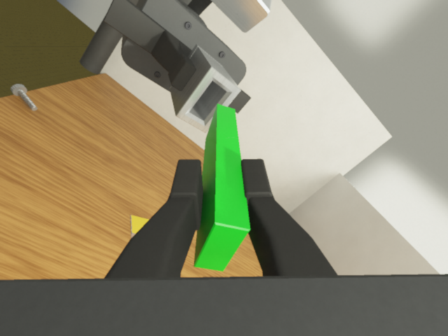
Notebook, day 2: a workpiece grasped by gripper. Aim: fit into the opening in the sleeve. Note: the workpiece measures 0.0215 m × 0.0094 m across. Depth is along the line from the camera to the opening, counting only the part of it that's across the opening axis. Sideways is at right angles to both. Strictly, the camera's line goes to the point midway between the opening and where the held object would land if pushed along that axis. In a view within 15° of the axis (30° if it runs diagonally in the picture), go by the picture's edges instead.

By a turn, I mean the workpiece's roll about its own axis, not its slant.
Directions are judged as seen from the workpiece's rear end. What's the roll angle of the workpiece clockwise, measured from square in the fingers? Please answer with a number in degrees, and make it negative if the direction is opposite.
19
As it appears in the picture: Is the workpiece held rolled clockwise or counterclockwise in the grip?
Clockwise
